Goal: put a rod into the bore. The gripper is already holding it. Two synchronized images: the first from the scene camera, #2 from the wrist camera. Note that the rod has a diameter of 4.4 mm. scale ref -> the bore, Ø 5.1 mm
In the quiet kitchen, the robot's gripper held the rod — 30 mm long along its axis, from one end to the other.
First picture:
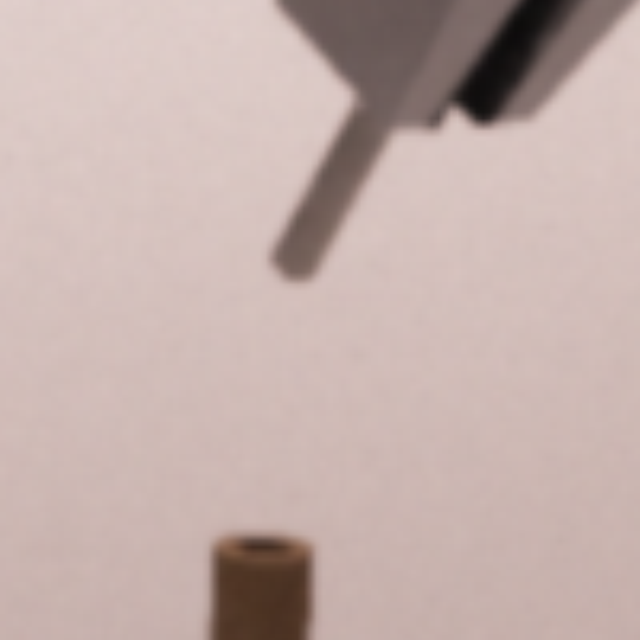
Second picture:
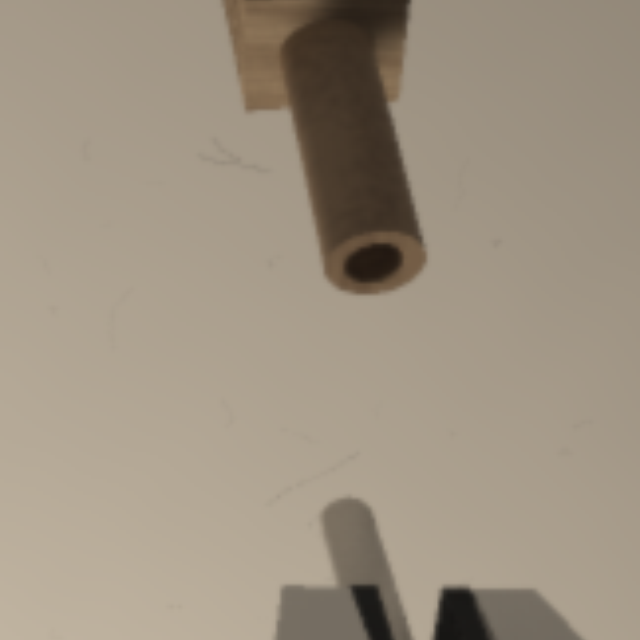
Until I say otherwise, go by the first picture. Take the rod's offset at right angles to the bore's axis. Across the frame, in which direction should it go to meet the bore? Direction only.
left
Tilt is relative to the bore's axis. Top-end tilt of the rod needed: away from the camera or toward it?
The top end needs tilting 19° away from the camera.
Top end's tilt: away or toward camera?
toward
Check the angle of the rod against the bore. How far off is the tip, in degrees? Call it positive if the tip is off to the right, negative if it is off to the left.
-23°
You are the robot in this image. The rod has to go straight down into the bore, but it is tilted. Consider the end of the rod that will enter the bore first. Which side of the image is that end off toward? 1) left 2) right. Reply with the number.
1
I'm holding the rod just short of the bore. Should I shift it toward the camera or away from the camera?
I should shift it toward the camera.
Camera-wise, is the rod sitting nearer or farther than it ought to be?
farther
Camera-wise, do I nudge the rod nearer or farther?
nearer
